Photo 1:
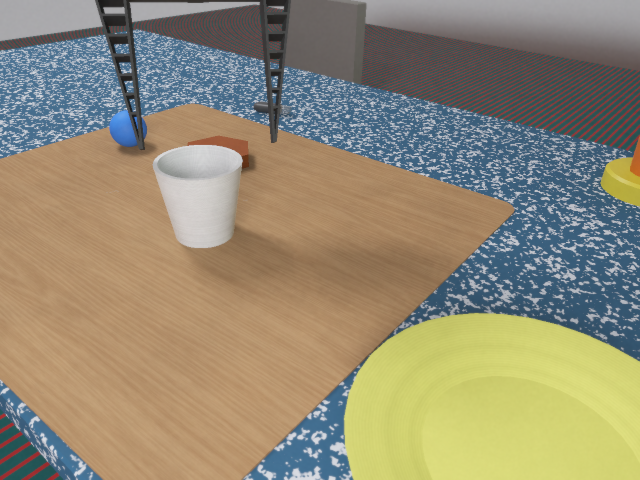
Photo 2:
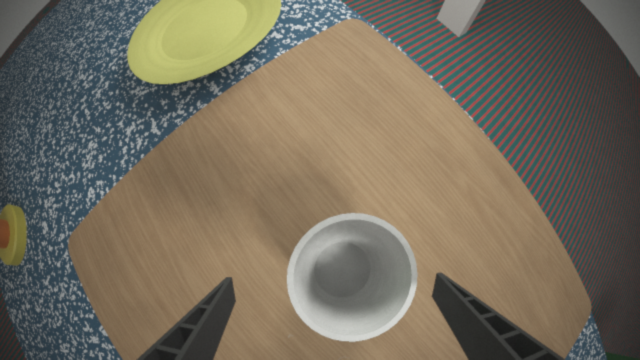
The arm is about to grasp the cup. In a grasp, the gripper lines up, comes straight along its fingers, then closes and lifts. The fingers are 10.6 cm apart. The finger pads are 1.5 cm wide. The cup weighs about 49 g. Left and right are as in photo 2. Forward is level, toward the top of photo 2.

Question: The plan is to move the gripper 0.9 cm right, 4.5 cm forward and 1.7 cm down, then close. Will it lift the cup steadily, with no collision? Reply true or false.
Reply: false

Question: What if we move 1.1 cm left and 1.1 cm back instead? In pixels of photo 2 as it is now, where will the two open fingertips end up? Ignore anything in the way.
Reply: [215, 306] and [416, 306]

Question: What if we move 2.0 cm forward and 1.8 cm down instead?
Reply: [243, 252] and [421, 249]

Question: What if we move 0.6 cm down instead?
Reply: [237, 288] and [429, 283]

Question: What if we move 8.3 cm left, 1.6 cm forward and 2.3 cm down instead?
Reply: [136, 247] and [282, 259]

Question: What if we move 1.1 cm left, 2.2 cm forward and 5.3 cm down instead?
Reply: [242, 248] and [389, 248]

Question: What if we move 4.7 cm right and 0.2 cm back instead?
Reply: [323, 297] and [499, 277]

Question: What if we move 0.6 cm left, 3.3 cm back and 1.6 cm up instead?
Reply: [214, 356] and [432, 353]

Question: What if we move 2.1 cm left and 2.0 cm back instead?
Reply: [199, 320] and [397, 324]
